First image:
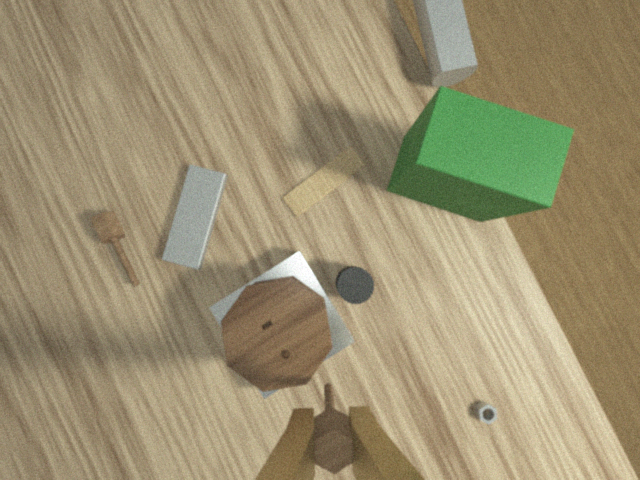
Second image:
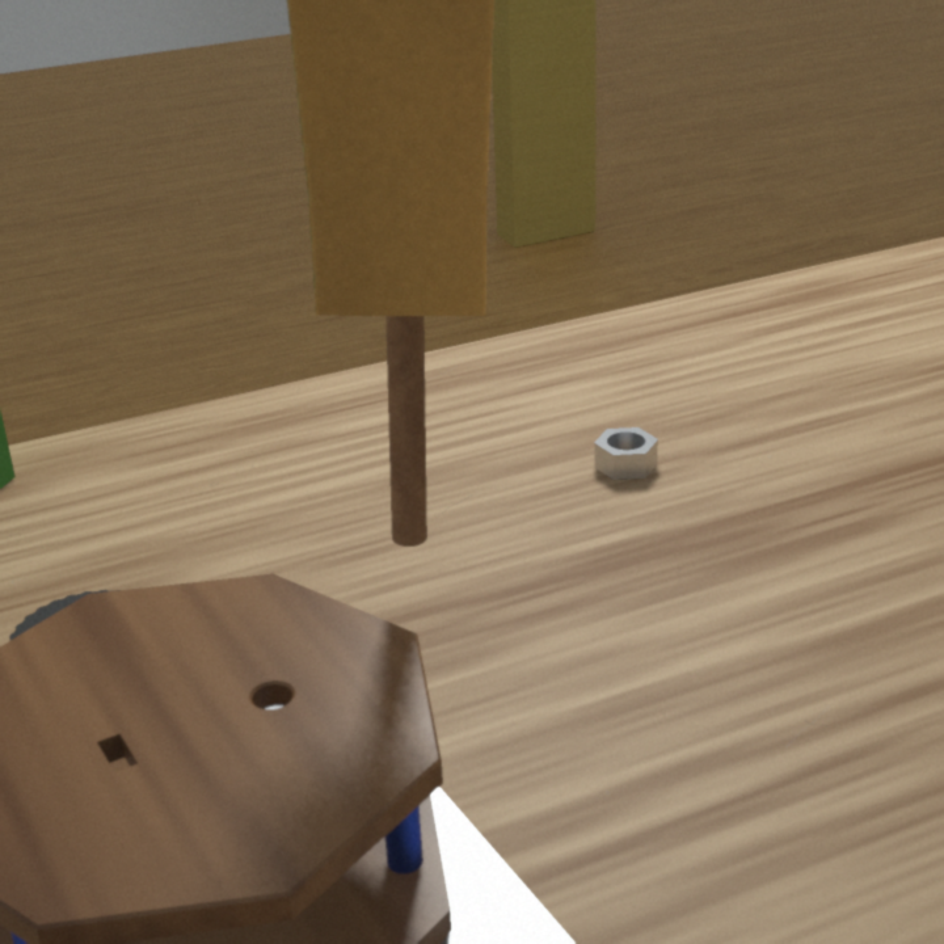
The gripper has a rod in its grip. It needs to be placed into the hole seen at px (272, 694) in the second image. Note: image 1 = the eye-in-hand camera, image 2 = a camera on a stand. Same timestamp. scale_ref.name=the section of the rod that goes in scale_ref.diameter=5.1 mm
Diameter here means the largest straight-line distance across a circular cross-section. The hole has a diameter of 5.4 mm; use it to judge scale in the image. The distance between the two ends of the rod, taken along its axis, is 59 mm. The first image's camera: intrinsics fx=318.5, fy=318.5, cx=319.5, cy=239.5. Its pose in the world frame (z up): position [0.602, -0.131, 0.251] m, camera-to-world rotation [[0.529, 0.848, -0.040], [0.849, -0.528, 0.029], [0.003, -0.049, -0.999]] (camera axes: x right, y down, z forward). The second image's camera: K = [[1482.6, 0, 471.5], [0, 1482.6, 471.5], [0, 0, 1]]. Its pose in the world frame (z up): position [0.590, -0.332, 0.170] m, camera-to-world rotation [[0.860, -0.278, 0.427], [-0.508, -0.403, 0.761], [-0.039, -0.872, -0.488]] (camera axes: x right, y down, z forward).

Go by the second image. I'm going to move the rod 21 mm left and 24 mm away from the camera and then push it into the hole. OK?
No. That move goes the wrong way. Tilt the rod's tail end 2° left, pivoting on its leading end. Shift the rod 21 mm left and 24 mm towards the camera. Then push it straight in.
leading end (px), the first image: (328, 387)
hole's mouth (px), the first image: (284, 354)
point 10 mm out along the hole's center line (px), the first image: (282, 359)
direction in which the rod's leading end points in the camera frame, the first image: [-0.01, 0.01, 1.00]
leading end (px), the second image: (409, 537)
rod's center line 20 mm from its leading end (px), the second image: (407, 414)
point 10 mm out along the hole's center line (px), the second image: (264, 632)
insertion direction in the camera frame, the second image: [0.04, 0.87, 0.49]
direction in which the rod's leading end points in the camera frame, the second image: [0.00, 0.88, 0.48]
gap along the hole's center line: 7 mm
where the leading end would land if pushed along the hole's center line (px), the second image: (412, 580)
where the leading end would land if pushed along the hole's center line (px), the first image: (327, 382)
